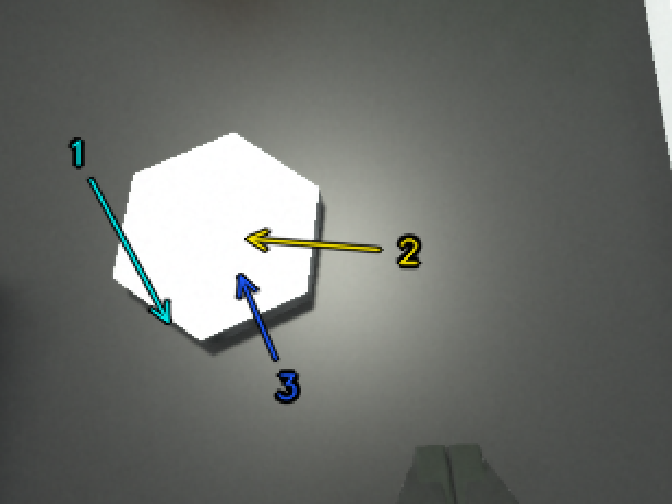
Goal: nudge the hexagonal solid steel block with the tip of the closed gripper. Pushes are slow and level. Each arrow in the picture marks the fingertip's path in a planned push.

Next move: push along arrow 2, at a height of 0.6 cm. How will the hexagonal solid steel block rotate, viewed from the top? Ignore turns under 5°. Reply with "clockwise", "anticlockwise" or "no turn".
no turn
